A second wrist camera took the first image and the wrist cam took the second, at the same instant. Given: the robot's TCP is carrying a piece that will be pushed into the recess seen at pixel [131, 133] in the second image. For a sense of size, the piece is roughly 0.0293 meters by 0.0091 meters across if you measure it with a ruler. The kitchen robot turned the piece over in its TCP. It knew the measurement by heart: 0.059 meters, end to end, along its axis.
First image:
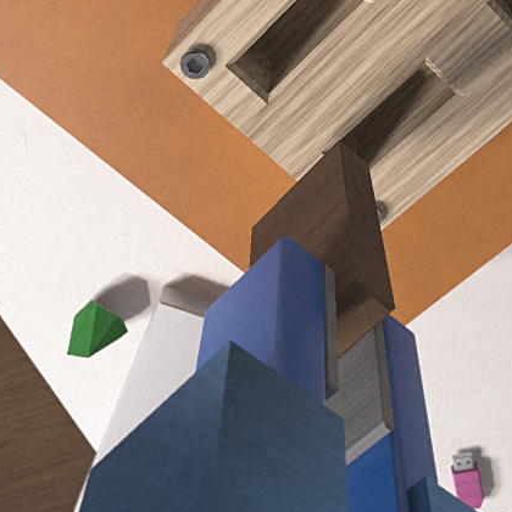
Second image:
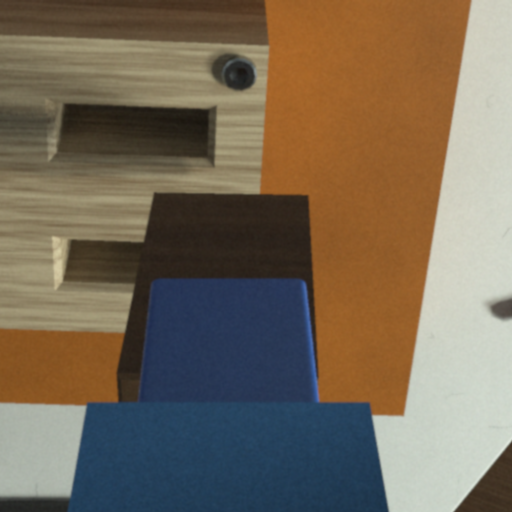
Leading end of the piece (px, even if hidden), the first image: [309, 195]
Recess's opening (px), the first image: [392, 124]
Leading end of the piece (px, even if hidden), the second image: [231, 212]
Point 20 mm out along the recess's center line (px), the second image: [123, 178]
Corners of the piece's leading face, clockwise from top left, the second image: [158, 193], [304, 196], [303, 231], [159, 229]
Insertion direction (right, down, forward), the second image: [0.00, -0.53, 0.85]
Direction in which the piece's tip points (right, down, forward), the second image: [0.04, -0.53, 0.85]
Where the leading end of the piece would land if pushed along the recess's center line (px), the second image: [230, 171]
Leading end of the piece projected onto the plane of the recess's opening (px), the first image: [309, 159]
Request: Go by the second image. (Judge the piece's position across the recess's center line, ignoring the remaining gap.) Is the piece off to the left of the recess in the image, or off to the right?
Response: It's off to the right.
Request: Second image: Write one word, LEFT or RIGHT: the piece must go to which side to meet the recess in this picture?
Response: LEFT
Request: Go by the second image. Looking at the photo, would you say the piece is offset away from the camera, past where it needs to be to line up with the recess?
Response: Yes
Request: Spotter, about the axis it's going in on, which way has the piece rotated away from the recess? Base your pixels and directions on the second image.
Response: Counterclockwise
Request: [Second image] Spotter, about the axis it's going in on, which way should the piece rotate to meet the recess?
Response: Clockwise
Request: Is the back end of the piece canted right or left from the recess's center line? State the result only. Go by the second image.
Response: Left
